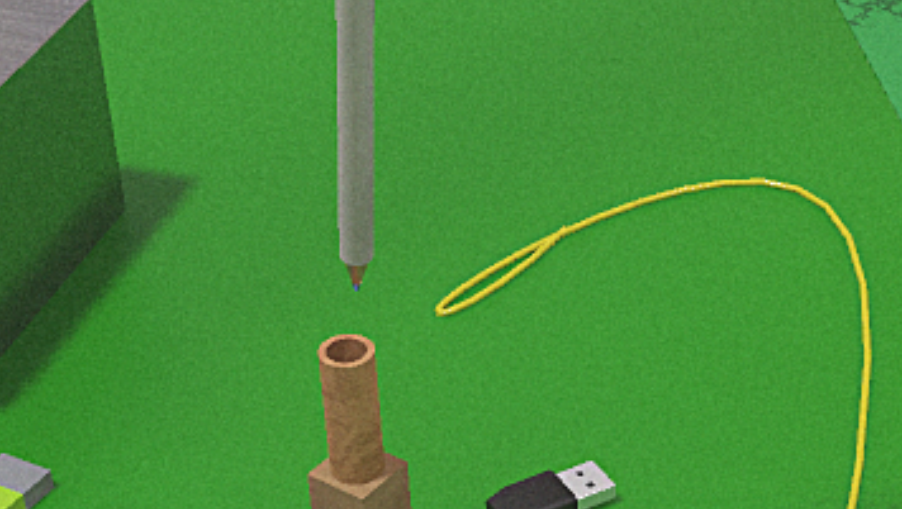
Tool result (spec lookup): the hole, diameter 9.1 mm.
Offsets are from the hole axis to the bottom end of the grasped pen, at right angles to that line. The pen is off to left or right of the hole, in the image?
Right
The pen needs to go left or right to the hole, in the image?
Left
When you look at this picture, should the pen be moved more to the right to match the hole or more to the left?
left
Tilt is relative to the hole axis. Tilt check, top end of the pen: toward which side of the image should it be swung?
Left
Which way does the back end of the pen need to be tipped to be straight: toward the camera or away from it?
The back end needs to be tipped away from the camera.
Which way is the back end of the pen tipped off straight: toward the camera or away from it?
The back end is tipped toward the camera.
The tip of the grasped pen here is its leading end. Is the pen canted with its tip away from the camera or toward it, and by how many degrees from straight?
Tip away from the camera, 10°
